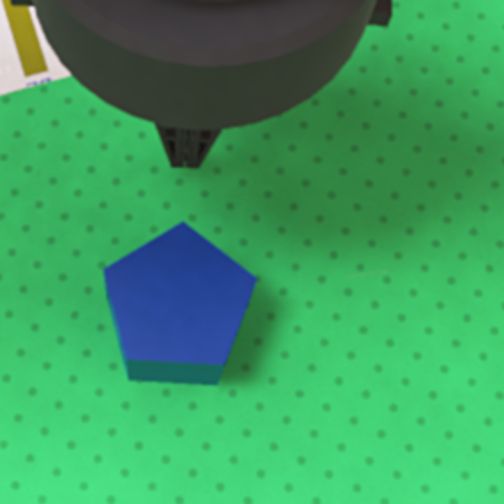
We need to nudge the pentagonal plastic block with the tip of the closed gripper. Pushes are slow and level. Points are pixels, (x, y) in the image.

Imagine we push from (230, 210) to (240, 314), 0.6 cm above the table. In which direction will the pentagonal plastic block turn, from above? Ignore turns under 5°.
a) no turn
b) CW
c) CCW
b
